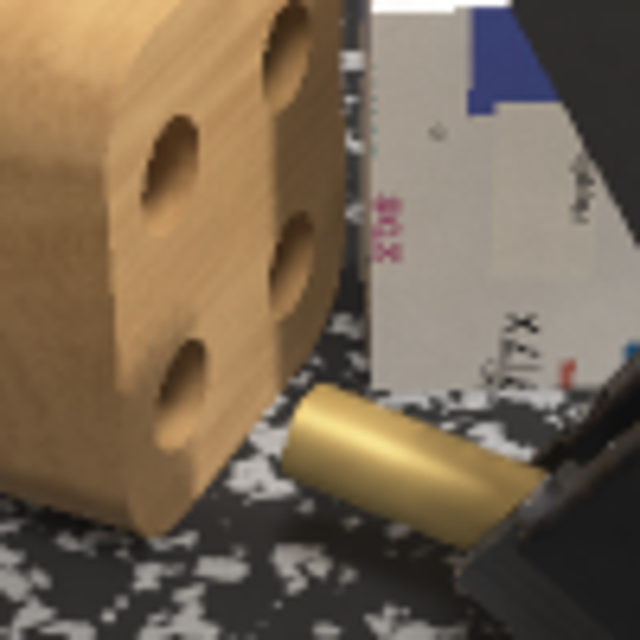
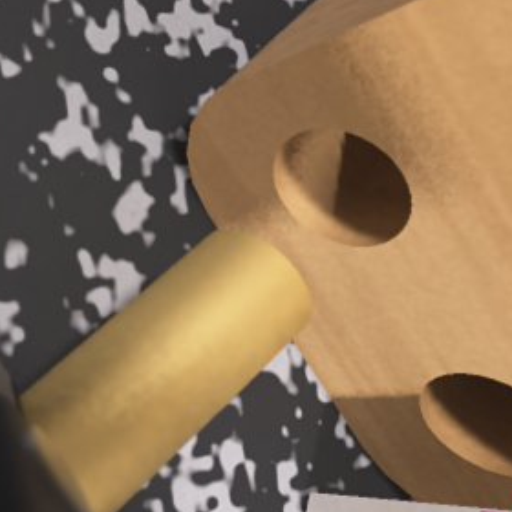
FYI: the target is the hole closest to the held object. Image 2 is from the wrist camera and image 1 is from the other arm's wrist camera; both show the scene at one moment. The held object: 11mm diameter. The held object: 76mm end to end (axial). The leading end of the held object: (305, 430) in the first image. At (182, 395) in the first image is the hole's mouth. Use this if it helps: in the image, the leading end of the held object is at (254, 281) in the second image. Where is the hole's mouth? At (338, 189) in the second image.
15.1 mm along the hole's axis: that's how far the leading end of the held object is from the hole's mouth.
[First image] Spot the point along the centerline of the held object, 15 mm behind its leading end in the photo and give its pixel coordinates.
(429, 480)
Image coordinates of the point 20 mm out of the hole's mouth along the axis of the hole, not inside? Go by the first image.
(347, 439)
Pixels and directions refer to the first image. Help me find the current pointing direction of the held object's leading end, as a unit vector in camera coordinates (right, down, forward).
[-0.85, -0.35, 0.39]
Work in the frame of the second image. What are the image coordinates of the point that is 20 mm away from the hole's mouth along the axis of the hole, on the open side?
(225, 319)
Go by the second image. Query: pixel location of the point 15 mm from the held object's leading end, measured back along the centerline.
(136, 389)
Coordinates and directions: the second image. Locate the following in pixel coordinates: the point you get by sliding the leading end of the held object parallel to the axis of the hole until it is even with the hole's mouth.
(337, 186)
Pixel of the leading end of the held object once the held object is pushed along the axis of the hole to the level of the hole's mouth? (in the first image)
(181, 396)
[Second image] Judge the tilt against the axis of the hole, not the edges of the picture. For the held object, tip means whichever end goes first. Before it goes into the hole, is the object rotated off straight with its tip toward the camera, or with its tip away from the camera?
It's rotated with its tip toward the camera.
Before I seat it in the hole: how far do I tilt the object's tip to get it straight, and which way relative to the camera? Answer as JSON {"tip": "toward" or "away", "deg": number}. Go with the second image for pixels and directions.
{"tip": "away", "deg": 5}
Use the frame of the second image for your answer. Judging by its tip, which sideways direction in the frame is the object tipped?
Right
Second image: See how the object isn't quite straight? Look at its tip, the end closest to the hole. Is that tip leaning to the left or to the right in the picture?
Right
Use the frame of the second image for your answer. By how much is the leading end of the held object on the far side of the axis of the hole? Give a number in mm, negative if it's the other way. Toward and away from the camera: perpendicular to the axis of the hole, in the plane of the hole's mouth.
0
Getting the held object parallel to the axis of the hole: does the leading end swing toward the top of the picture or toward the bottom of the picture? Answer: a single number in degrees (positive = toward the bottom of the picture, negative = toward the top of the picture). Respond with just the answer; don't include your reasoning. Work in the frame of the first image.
7
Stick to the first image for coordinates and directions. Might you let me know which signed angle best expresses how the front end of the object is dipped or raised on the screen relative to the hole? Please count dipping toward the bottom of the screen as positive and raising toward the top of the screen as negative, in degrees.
-7°
